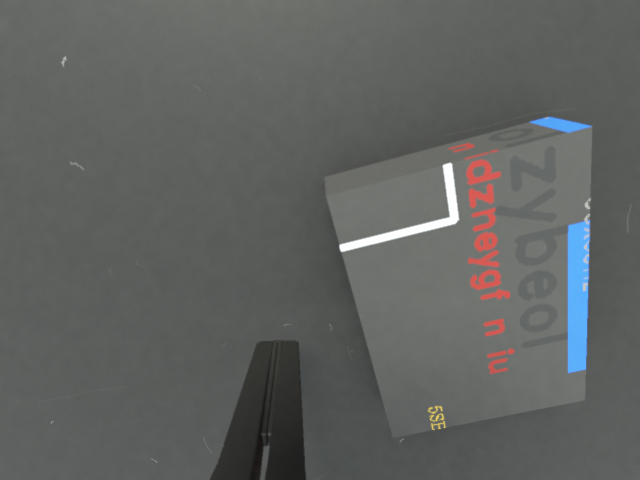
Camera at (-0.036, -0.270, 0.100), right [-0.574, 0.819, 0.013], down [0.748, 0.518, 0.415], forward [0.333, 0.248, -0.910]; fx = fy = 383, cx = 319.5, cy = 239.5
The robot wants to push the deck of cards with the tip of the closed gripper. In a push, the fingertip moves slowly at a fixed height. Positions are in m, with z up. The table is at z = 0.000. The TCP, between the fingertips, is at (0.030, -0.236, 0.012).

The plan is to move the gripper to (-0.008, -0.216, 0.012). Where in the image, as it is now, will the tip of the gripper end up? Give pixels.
(416, 285)

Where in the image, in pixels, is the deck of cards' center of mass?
(462, 295)

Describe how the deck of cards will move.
It slides, and turns clockwise by about 15° (seen from above).

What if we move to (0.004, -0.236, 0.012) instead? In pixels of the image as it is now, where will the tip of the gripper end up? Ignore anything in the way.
(330, 281)

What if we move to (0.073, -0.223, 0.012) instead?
(244, 446)

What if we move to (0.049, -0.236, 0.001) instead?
(251, 359)
